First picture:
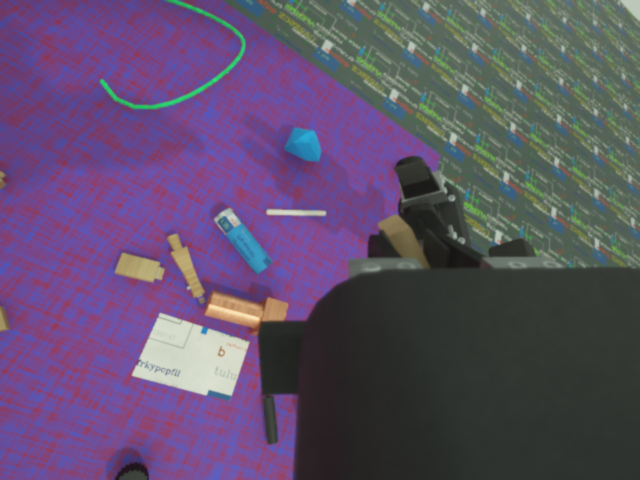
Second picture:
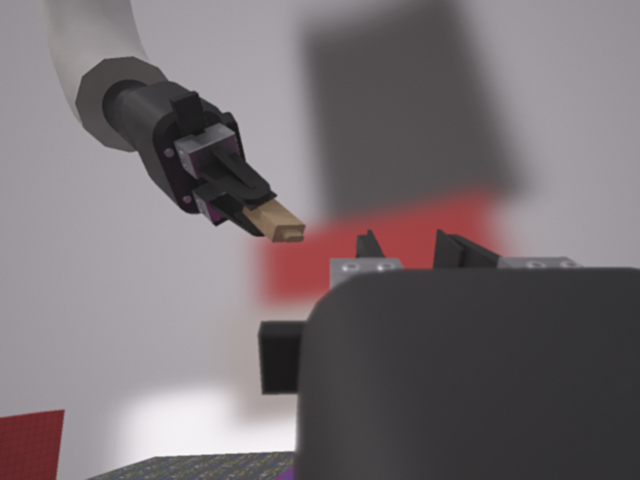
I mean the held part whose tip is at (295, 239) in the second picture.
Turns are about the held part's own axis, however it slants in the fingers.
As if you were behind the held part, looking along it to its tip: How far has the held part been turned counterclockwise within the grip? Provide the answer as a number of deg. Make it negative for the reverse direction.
+28
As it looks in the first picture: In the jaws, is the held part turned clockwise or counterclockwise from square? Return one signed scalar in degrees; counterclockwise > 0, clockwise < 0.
+28
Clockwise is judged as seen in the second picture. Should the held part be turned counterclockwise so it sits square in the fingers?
yes
